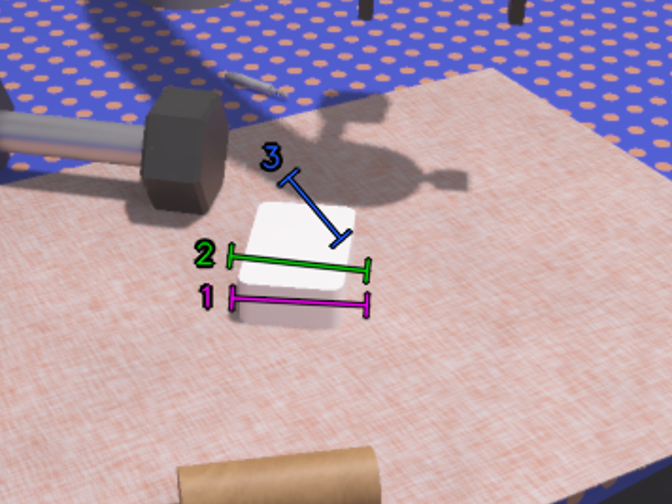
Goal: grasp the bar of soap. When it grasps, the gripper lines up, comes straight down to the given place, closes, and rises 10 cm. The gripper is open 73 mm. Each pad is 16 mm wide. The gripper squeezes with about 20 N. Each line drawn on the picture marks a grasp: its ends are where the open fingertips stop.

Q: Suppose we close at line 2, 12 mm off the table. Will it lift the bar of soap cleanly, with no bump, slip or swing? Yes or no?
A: Yes
